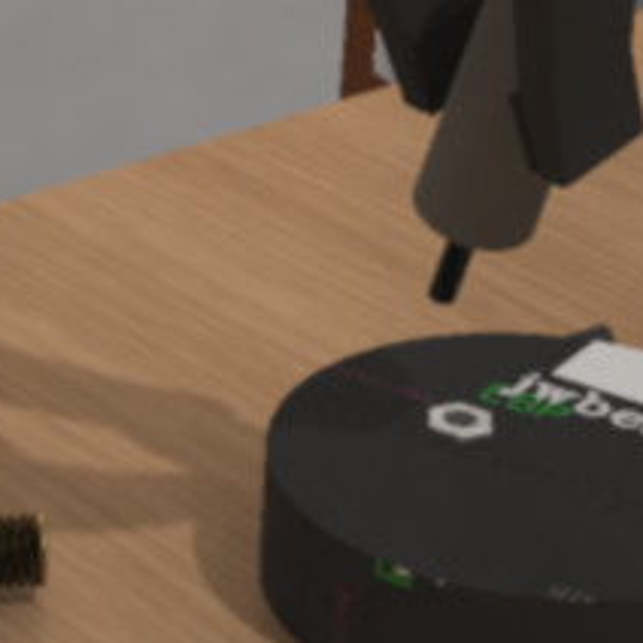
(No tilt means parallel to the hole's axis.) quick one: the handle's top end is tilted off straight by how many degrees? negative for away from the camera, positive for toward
+13°
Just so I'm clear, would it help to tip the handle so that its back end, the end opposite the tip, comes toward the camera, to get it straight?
No
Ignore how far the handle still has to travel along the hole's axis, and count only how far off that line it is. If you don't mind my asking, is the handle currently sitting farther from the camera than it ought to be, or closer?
farther
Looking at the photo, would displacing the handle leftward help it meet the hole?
No
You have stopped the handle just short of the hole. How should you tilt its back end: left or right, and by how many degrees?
Left, 12°
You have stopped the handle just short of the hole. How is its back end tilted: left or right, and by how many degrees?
Right, 12°
